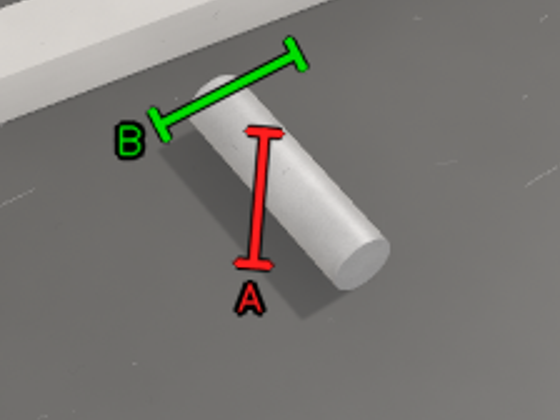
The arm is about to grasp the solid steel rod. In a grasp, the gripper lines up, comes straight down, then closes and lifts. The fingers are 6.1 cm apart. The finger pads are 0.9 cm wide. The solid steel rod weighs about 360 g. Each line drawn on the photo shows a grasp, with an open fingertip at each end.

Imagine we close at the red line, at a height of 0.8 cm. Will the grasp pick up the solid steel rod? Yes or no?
No
